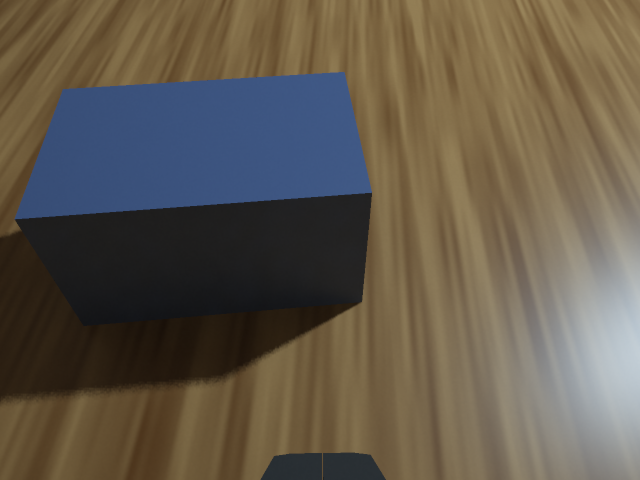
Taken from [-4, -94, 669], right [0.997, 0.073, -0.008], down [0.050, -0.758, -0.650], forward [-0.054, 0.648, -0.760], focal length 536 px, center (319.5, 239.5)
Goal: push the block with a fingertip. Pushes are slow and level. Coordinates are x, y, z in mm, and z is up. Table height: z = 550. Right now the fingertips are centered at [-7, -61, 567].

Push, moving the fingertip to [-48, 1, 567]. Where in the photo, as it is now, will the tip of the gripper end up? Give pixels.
[183, 210]

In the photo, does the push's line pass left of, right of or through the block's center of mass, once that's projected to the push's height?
Left of it

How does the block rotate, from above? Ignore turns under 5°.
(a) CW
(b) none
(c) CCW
a
